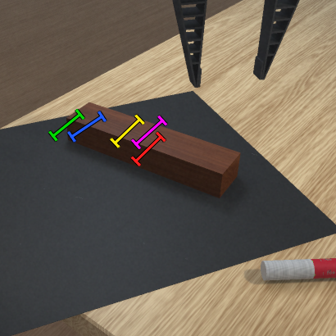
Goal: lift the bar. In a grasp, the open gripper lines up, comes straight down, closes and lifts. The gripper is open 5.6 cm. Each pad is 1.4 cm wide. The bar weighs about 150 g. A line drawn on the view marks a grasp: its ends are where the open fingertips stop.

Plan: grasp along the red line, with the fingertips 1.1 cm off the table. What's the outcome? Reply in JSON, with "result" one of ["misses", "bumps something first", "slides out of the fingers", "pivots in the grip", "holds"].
{"result": "holds"}
